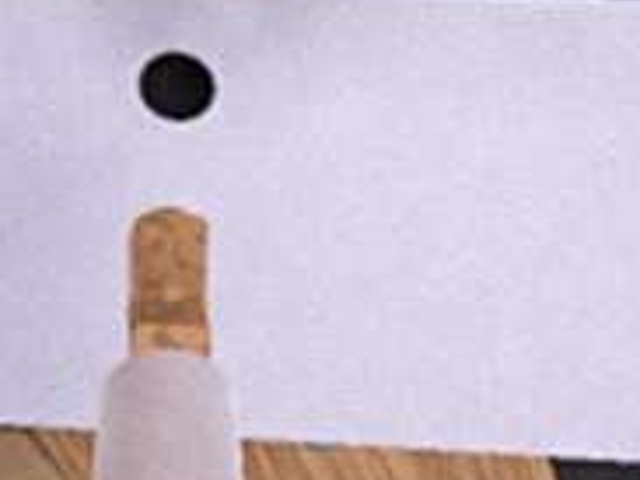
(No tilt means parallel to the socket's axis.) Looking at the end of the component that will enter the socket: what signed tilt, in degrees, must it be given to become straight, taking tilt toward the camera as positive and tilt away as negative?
1.6°

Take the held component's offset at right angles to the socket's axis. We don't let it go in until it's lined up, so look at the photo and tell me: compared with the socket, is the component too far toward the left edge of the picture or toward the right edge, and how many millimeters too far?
Toward the right edge, 1.5 mm

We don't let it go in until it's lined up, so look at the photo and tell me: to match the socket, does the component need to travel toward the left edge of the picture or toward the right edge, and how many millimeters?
Toward the left edge, 1.5 mm

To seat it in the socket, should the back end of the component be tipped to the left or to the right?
left

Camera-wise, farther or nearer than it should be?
Farther

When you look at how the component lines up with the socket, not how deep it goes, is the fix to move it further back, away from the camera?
No
